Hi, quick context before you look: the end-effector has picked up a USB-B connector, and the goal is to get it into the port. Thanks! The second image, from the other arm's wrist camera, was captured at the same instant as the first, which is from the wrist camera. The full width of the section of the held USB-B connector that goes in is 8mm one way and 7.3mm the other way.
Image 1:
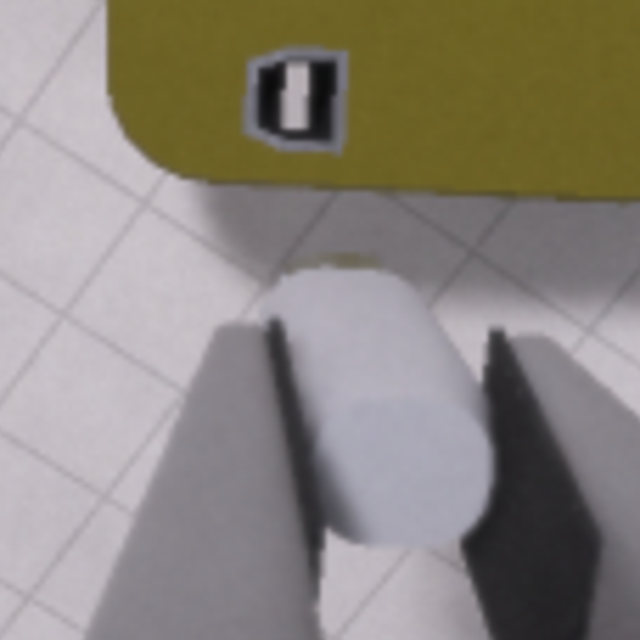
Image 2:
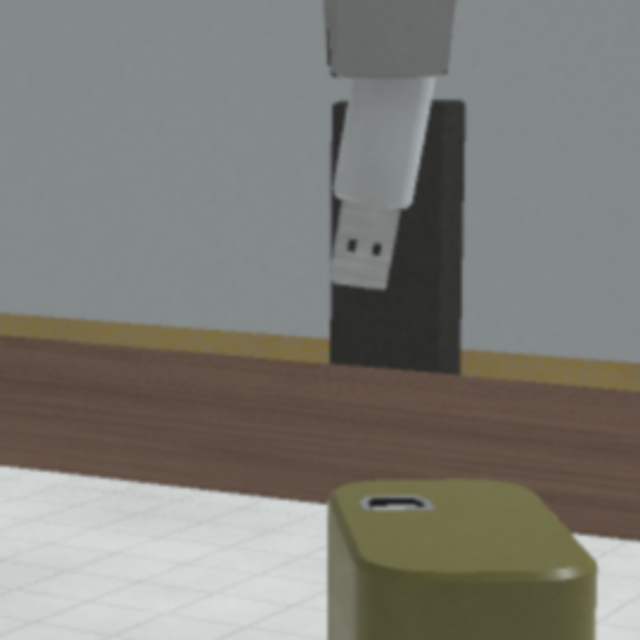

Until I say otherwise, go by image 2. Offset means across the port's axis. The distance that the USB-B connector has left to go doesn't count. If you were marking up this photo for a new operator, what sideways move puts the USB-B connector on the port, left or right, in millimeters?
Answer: Right, 6 mm
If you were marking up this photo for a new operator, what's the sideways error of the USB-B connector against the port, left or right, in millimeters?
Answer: Left, 6 mm
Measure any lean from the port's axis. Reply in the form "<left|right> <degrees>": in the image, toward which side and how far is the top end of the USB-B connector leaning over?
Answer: right 10
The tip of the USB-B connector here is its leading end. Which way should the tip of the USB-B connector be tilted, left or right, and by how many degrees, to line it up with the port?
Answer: Right, 10 degrees
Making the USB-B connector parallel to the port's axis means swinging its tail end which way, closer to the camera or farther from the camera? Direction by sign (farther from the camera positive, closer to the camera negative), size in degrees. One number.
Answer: 5
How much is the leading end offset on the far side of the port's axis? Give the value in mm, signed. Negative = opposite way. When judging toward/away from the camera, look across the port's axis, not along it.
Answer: -4
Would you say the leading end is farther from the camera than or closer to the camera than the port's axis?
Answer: closer
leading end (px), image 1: [325, 300]
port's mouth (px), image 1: [295, 99]
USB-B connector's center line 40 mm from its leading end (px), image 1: [398, 467]
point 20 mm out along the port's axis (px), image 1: [291, 167]
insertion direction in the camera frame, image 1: [0.00, -0.30, 0.95]
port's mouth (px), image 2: [395, 502]
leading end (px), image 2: [356, 281]
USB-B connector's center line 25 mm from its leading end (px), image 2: [388, 108]
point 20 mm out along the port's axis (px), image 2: [397, 370]
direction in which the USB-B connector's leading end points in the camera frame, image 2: [-0.14, 0.94, 0.30]
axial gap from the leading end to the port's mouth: 33 mm
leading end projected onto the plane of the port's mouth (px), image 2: [353, 508]
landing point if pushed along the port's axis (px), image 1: [327, 165]
